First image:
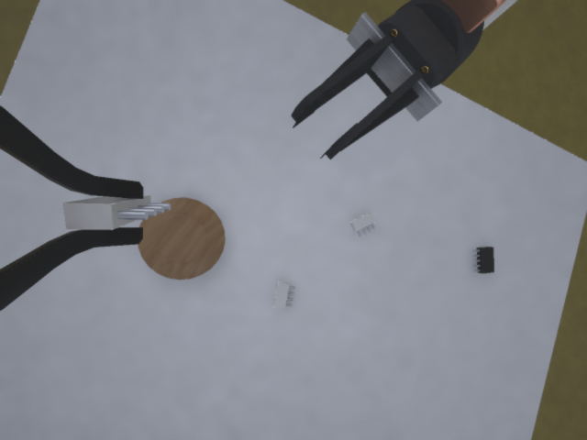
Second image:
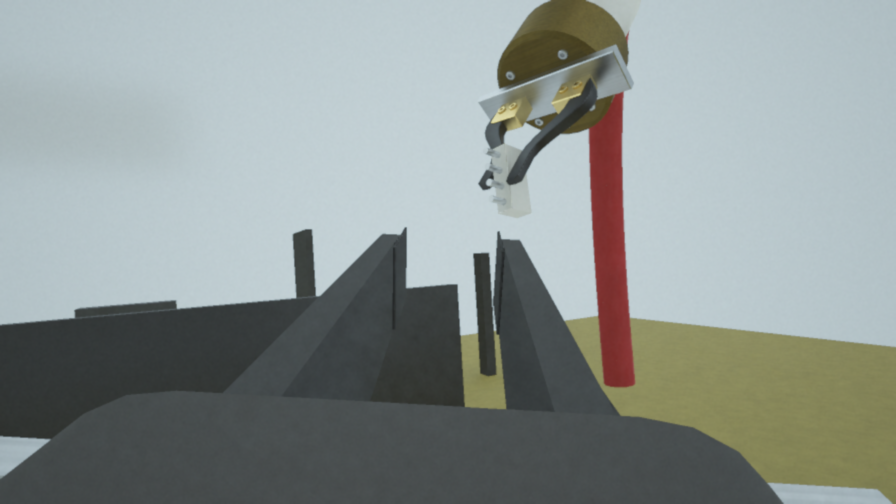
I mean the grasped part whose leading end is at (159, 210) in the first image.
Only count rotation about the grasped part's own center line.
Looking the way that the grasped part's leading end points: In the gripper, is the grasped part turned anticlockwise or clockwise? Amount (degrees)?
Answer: 9.8 degrees clockwise
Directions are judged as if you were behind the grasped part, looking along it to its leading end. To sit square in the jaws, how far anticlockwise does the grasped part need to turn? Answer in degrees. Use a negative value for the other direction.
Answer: 9.8
